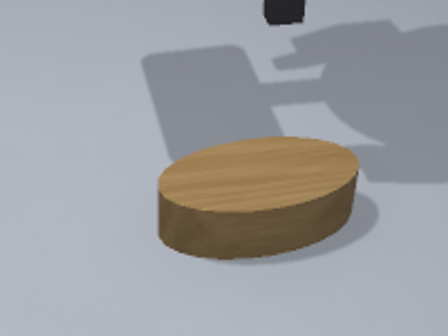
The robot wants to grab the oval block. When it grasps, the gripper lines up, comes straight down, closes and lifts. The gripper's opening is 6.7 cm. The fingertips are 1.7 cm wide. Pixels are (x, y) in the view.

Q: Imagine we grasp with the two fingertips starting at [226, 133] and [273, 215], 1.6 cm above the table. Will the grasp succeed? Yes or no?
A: No
